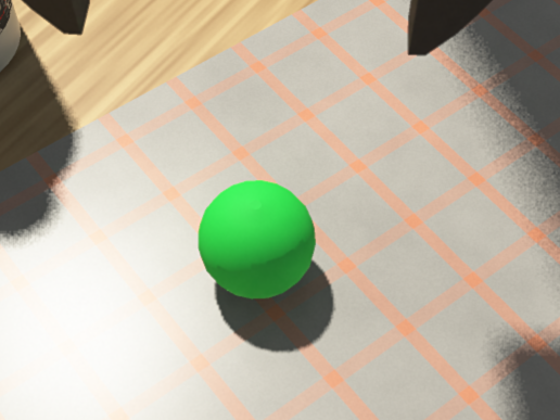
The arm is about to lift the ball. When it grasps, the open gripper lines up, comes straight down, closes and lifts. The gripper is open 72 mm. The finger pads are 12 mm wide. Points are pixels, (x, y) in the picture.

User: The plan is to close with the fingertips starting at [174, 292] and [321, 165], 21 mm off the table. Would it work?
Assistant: Yes.
